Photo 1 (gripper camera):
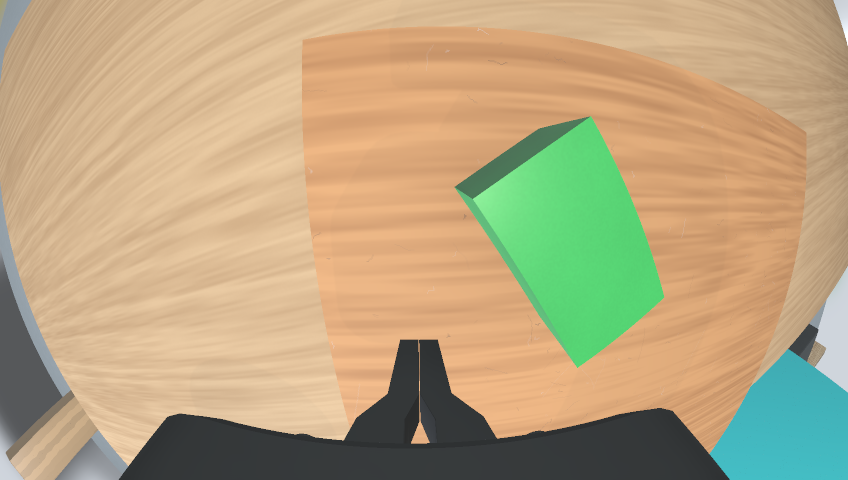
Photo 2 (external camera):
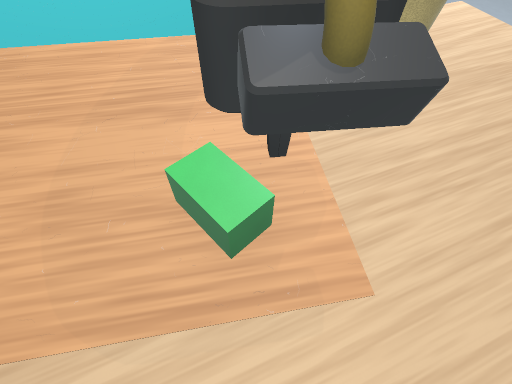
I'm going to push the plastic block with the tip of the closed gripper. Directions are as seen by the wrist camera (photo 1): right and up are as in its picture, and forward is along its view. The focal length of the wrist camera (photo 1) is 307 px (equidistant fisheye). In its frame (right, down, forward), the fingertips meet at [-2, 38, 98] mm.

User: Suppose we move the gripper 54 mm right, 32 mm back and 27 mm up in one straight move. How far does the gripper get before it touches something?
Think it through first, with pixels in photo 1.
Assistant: Path of the gripper's tip: [419, 353] to [629, 281]
Height above the table: 15 mm to 40 mm
After 36 mm, a finger hits the plastic block at [549, 316].
Answer: About 36 mm

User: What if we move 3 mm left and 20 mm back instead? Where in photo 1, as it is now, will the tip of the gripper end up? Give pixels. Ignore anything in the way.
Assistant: [406, 378]

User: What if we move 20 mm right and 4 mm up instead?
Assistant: [478, 340]

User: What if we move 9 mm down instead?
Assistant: [419, 376]
